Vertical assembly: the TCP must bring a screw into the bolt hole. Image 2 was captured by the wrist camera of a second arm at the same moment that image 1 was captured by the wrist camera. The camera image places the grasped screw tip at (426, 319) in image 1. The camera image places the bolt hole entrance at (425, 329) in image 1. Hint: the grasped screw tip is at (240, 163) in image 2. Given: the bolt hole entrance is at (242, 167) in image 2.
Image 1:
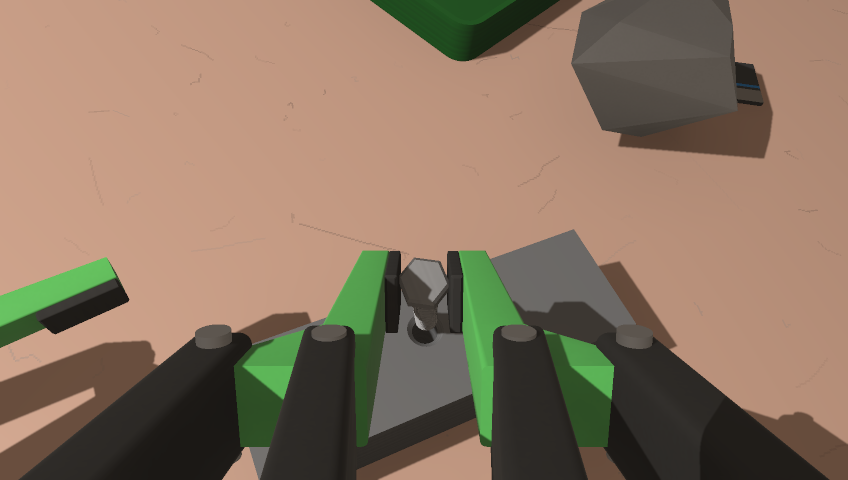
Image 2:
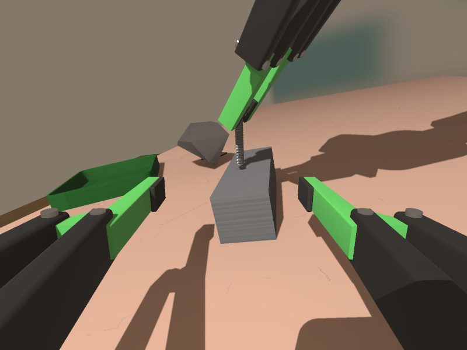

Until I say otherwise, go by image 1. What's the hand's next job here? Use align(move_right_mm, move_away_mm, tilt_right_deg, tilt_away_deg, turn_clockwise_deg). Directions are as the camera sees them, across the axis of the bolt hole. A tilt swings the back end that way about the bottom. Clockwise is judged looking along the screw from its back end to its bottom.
align(0.3, -1.4, 3, 15, 0)
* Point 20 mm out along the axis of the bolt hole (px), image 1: (433, 295)
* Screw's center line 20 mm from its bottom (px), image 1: (425, 303)
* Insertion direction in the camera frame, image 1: [-0.09, 0.53, 0.85]
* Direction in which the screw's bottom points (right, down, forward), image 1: [0.02, 0.31, 0.95]
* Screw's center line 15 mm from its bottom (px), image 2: (239, 145)
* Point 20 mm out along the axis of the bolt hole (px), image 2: (237, 141)
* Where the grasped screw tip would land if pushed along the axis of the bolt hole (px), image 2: (240, 167)
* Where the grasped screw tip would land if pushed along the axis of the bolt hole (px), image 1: (425, 324)

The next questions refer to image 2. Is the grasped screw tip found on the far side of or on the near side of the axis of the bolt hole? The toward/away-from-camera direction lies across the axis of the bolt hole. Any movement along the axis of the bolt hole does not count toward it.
Far side

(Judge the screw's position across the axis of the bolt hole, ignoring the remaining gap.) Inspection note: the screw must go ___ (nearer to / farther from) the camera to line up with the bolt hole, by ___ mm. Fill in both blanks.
Nearer to, 1 mm
